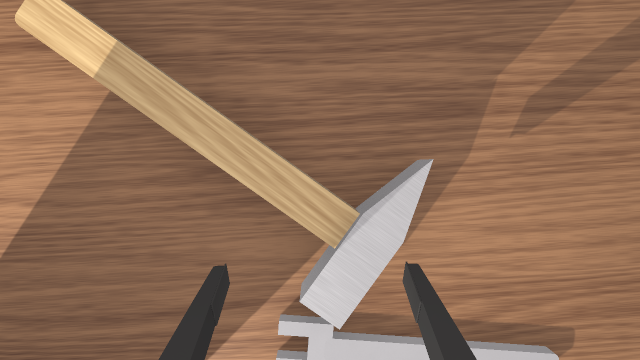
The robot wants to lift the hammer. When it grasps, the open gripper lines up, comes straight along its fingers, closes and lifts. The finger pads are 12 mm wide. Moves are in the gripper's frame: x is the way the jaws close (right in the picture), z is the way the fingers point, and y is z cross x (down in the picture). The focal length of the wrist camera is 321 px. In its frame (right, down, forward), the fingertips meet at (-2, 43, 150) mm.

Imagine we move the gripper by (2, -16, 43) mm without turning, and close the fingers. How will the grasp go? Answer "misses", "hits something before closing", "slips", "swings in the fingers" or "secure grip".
hits something before closing

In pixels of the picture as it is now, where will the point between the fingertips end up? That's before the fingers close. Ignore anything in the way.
(319, 196)

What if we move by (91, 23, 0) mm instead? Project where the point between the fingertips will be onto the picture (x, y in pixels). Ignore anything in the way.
(497, 304)

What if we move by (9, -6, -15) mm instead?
(338, 287)

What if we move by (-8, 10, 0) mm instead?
(299, 288)
